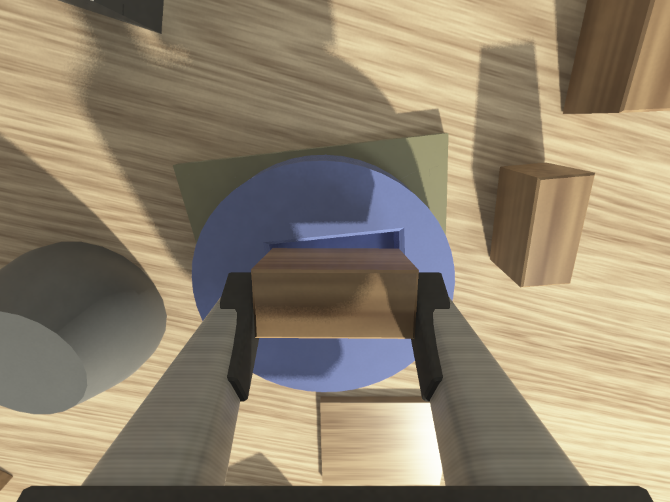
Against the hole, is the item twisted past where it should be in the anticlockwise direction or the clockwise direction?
clockwise

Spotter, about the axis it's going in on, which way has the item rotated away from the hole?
Clockwise

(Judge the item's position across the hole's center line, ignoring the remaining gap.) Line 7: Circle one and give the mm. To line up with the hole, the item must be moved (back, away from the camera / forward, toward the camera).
Back, away from the camera, 4.2 mm

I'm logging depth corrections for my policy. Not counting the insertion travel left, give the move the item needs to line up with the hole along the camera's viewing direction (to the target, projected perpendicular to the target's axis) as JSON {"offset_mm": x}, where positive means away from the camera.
{"offset_mm": 4.2}

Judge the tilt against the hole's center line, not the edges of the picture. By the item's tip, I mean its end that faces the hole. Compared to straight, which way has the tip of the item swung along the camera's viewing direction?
Away from the camera
